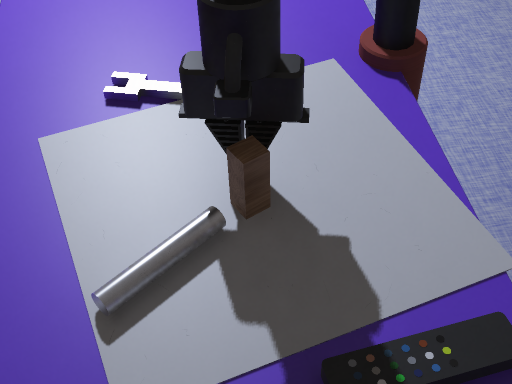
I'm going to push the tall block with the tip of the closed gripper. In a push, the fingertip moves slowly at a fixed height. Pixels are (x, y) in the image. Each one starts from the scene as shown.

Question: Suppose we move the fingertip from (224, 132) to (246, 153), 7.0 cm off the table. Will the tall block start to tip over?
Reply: Yes.

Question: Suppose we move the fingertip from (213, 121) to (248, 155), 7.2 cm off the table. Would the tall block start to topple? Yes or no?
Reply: Yes
